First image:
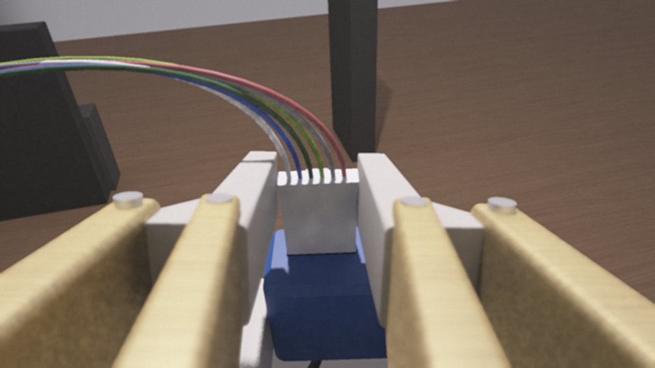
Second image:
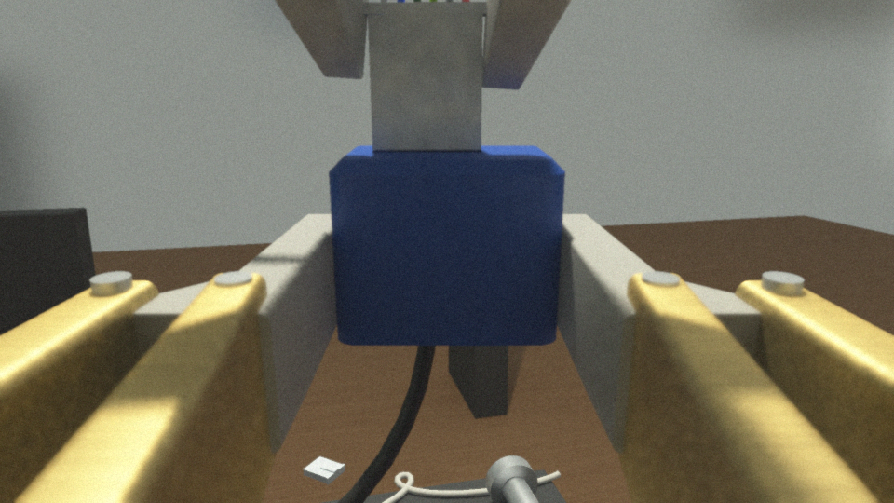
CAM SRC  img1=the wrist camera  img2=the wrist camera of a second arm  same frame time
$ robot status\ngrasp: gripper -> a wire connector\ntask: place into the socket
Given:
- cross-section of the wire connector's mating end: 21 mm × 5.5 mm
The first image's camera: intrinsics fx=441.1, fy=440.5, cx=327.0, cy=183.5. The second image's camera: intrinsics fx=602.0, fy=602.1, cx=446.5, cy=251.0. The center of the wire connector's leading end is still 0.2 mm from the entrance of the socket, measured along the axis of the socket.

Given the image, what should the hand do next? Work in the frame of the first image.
It's lined up and straight, so guide it straight in.
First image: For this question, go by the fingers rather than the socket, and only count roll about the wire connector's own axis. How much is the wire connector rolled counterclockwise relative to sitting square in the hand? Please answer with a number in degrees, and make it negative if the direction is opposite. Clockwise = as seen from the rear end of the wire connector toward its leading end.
0
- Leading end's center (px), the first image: x=321, y=247
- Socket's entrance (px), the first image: x=321, y=247
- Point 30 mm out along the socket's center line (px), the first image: x=316, y=167
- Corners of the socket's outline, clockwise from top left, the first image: x=287, y=242, x=355, y=239, x=357, y=253, x=286, y=256
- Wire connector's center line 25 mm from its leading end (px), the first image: x=317, y=182
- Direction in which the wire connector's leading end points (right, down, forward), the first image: [0.04, 0.80, 0.59]
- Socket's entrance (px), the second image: x=427, y=150
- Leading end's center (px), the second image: x=427, y=149
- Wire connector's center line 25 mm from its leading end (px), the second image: x=425, y=14
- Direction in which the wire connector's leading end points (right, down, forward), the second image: [0.00, 0.96, 0.28]
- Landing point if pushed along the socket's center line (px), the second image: x=427, y=150
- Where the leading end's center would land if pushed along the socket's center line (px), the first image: x=321, y=247
